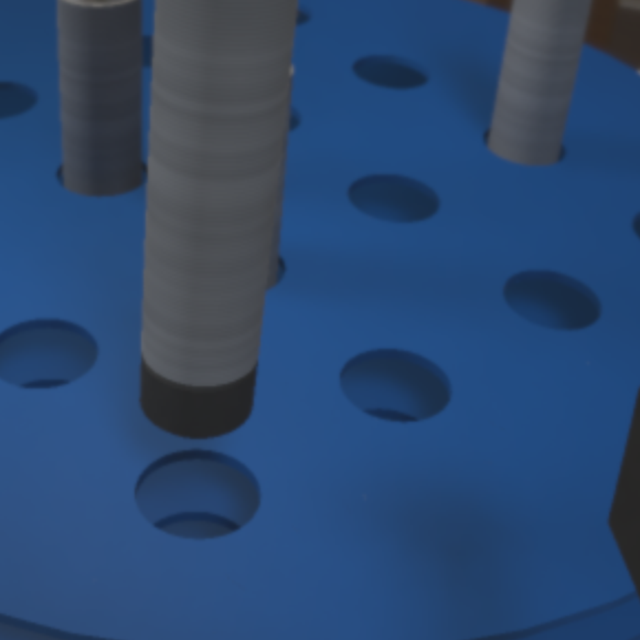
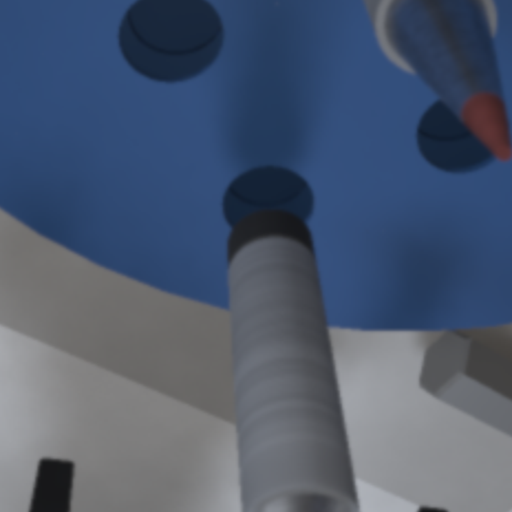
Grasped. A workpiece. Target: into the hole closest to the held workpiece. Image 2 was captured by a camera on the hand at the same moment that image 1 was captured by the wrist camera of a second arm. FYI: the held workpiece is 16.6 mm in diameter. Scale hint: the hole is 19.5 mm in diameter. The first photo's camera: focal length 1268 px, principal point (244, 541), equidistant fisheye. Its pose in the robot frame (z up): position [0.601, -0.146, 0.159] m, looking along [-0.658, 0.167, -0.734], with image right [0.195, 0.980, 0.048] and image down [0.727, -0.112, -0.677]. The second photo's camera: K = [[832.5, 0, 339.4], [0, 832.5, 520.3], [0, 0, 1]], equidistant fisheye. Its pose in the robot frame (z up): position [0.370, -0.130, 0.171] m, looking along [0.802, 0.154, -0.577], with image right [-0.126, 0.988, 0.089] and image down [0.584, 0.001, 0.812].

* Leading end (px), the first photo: (196, 405)
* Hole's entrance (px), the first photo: (197, 492)
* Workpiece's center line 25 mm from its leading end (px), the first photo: (206, 263)
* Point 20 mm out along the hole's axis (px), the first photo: (201, 394)
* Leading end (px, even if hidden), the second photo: (269, 241)
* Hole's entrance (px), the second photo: (268, 205)
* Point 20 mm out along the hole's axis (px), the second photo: (271, 260)
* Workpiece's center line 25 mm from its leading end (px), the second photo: (278, 323)
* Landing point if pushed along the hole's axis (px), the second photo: (267, 197)
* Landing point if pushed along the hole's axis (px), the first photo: (193, 484)

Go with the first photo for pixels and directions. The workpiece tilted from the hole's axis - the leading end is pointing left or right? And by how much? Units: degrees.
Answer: Left, 2 deg

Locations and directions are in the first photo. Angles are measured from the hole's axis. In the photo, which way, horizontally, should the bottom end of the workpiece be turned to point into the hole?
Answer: Right

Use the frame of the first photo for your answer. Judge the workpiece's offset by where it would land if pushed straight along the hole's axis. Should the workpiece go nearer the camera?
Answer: Yes

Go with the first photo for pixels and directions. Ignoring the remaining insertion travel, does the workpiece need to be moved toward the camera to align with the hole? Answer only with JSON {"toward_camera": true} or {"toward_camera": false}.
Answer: {"toward_camera": true}
